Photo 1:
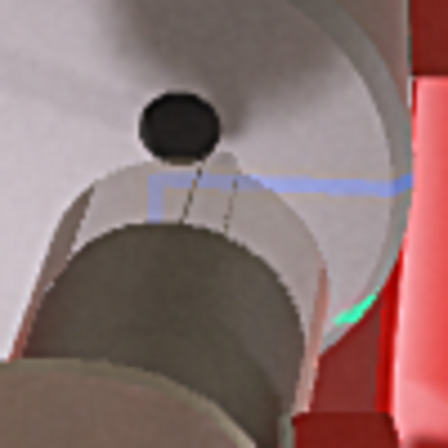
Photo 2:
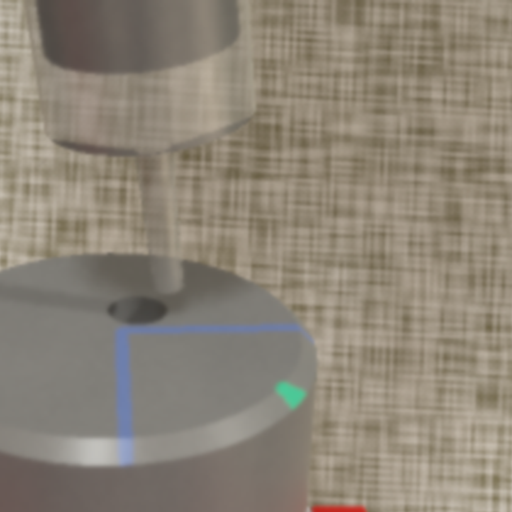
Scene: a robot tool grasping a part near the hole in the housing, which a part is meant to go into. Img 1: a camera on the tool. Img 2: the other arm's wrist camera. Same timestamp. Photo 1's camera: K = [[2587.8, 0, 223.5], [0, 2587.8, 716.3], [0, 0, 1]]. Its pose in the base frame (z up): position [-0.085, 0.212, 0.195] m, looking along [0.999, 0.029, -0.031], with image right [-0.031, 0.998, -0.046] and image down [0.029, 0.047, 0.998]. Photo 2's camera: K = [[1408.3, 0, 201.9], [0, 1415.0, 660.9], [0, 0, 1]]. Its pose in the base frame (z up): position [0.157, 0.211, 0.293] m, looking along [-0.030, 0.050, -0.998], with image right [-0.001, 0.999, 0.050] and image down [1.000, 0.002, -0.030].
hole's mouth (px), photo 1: (179, 129)
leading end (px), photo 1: (219, 168)
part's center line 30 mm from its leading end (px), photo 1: (161, 378)
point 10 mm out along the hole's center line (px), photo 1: (174, 193)
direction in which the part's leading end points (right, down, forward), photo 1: [0.13, -0.64, 0.76]
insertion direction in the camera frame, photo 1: [0.03, -0.65, 0.76]
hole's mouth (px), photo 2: (137, 310)
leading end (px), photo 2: (168, 286)
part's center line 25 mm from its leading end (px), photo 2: (140, 37)
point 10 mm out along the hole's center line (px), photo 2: (136, 220)
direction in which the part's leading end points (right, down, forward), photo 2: [0.09, 0.75, 0.65]
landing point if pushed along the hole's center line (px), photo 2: (168, 316)
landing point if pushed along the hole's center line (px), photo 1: (221, 147)

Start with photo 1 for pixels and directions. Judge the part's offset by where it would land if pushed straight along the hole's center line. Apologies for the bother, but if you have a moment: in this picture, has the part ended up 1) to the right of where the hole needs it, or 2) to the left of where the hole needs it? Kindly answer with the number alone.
1

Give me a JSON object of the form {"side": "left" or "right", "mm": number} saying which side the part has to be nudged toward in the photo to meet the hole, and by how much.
{"side": "left", "mm": 3.3}

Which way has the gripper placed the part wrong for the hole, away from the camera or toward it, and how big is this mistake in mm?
Away from the camera, 1.3 mm.

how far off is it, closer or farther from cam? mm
farther, 1.3 mm

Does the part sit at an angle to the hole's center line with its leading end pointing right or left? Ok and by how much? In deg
right, 6°

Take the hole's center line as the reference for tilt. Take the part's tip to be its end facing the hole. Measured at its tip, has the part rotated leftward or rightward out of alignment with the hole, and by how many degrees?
Rightward, 6°

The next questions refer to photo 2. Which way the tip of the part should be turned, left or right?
It should be turned to the left.

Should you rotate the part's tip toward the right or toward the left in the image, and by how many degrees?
Toward the left, 6°
